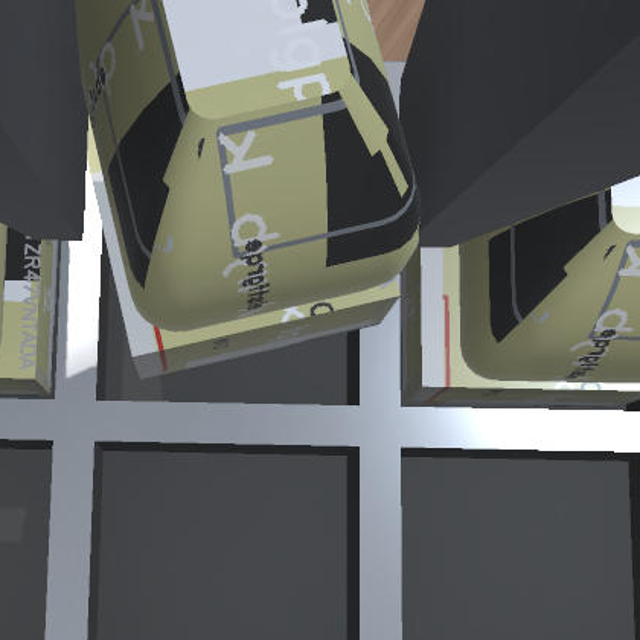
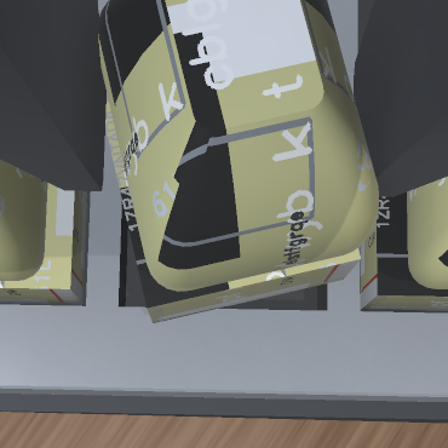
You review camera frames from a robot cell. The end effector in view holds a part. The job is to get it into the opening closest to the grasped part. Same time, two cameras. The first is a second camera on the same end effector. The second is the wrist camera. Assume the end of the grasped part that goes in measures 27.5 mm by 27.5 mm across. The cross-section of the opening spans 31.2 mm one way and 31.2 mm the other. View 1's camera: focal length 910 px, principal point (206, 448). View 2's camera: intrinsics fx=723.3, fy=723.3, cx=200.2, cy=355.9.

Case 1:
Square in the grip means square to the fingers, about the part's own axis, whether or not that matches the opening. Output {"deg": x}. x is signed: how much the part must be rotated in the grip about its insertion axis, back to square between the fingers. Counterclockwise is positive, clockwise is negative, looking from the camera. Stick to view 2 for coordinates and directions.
{"deg": -14.3}
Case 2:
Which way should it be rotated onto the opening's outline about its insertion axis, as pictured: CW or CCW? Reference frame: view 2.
CW
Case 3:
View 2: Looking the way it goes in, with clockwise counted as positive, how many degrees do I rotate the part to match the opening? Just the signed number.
+14.3
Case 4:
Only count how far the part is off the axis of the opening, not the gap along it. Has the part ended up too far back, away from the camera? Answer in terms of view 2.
No
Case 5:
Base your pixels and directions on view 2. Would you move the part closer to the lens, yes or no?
No
